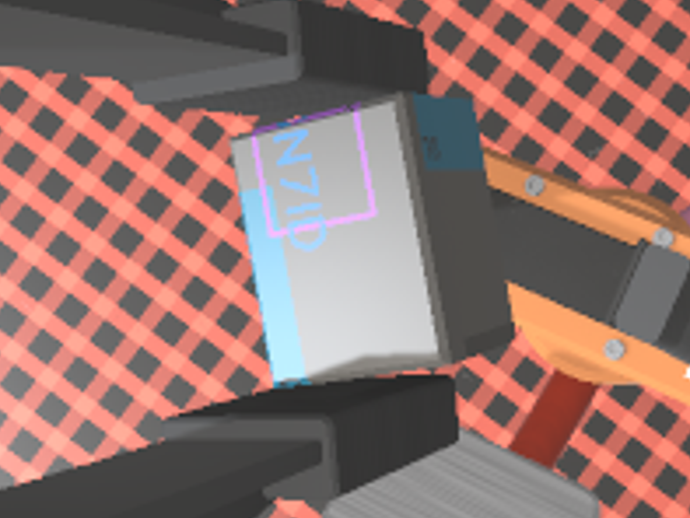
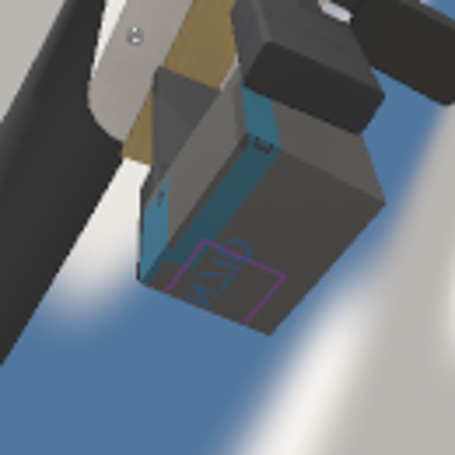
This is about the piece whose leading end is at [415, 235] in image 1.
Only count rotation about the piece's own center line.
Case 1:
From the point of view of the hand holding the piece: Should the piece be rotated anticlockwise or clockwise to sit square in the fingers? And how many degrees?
Clockwise, 5.2°

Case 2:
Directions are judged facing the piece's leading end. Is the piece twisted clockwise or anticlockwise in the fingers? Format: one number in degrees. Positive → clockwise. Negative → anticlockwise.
5.2

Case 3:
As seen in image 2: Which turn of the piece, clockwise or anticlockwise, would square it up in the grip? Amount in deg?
Anticlockwise, 5.2°
